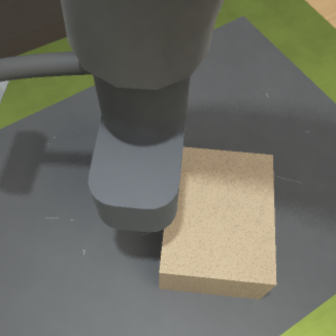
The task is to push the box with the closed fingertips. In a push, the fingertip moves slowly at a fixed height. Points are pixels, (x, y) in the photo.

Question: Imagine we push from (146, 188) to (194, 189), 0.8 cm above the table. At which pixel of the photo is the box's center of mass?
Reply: (216, 222)

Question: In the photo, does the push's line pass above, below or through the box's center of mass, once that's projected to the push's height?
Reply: Above it

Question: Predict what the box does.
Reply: It slides, and turns clockwise by about 15° (seen from above).
